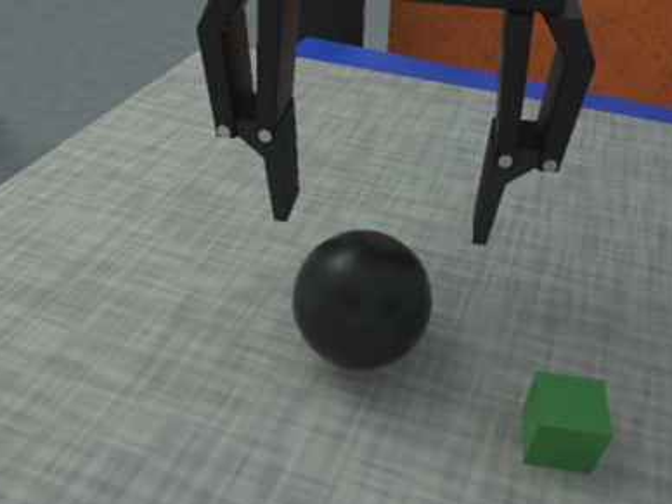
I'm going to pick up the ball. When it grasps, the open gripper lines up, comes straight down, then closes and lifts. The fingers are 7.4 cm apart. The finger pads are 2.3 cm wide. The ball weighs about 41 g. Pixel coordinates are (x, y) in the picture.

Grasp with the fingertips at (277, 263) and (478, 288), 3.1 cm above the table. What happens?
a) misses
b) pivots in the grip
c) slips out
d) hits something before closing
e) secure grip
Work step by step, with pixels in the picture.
Way in: clear.
The fingers overlap it by 2.0 cm from their tips.
Width at the pads: 4.8 cm
Once gripped, the pads press on it about 10° from head-on.
Weight: about 41 g
Center of mass: (362, 300), 0.8 cm horizontally from the middle of where it's gripped
The pads can hold that.
Answer: e
